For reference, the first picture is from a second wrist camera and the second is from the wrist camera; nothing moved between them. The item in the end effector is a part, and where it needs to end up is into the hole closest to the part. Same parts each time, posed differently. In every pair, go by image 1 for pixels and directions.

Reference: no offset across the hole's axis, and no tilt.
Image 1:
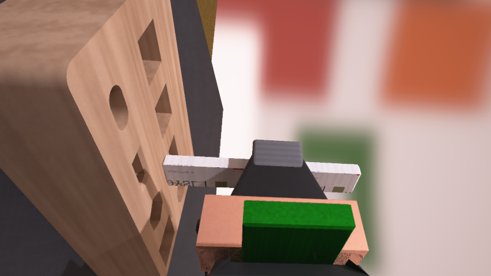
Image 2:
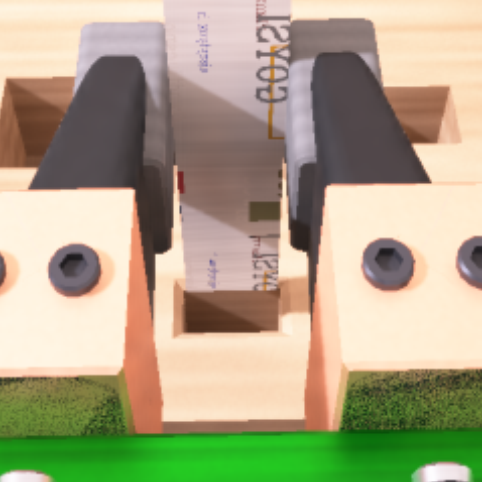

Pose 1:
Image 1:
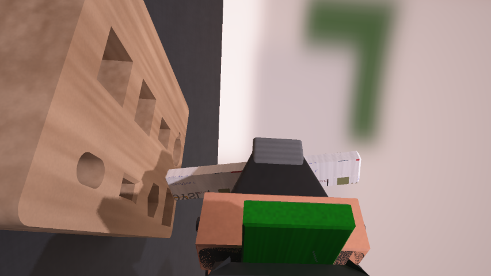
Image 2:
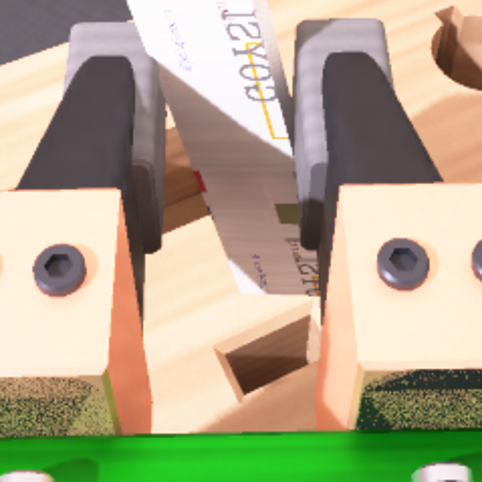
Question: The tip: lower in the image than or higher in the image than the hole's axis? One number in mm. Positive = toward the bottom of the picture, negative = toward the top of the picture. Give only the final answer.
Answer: -2.4

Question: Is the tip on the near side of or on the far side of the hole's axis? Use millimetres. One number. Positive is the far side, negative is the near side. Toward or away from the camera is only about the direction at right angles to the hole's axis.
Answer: 3.2

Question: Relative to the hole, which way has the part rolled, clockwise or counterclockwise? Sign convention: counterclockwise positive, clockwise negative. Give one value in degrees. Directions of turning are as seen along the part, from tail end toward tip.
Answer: -33.7

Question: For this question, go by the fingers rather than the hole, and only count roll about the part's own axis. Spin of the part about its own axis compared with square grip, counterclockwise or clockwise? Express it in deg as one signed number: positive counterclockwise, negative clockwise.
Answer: -9.2

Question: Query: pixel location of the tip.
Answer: (170, 185)

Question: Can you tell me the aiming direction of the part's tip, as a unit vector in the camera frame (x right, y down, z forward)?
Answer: [-0.99, 0.10, 0.03]

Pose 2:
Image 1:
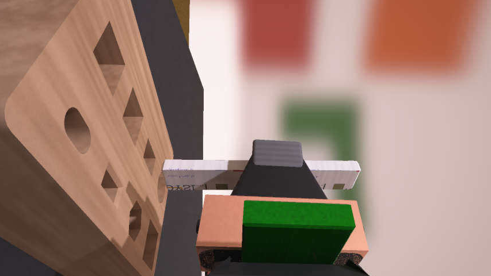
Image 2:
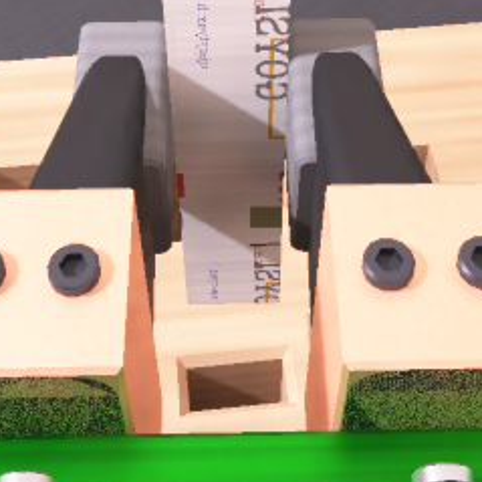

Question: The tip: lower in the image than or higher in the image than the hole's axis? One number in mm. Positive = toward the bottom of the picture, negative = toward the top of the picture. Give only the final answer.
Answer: -3.8

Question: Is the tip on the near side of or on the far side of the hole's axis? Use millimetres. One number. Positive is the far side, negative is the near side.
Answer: 2.6

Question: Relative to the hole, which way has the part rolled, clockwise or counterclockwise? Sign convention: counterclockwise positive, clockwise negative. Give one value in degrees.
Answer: -4.9

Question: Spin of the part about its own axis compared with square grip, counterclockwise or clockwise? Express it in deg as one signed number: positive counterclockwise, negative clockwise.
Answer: 0.0

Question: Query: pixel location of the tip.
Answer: (164, 175)

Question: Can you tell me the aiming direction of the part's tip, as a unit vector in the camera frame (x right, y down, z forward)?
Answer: [-0.99, -0.02, -0.11]

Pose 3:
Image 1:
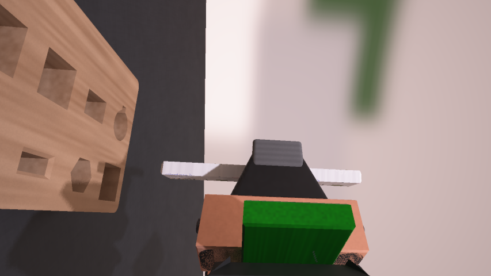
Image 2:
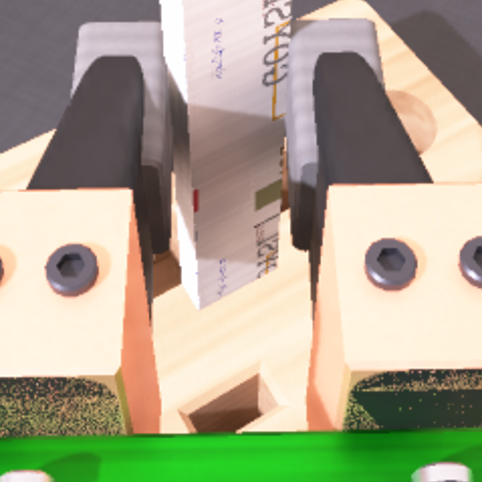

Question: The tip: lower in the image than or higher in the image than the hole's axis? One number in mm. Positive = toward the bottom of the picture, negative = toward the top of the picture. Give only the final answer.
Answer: 0.1

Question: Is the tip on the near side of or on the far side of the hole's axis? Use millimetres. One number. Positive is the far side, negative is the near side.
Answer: -0.3

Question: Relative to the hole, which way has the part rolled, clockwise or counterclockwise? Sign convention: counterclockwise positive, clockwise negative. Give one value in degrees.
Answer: 0.0

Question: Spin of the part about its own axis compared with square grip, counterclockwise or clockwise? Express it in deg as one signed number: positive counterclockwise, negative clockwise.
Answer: 29.5

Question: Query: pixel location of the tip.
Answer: (165, 170)

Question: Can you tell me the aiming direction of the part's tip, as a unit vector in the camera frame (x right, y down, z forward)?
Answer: [-0.99, -0.06, -0.08]

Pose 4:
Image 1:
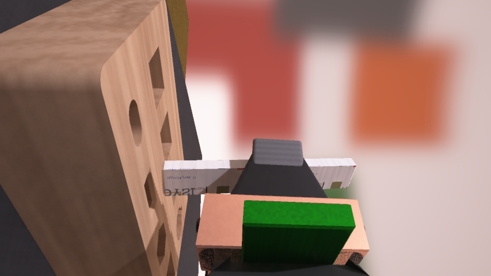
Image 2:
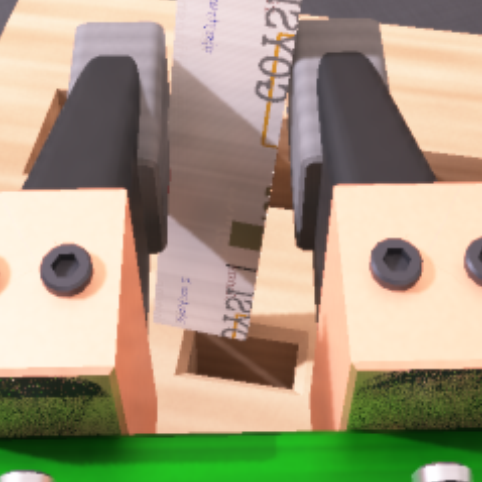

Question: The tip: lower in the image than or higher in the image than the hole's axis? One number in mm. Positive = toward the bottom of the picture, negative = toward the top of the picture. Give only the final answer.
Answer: -5.7

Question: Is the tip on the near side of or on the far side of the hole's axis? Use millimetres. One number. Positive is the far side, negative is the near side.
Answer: -3.6

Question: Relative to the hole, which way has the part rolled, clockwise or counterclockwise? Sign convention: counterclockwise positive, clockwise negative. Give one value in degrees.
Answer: -0.1

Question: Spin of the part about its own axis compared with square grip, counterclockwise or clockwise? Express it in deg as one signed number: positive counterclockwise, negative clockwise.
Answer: -9.8

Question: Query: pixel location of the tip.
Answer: (162, 178)

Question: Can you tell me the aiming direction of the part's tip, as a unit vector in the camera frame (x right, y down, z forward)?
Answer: [-0.96, -0.01, -0.27]
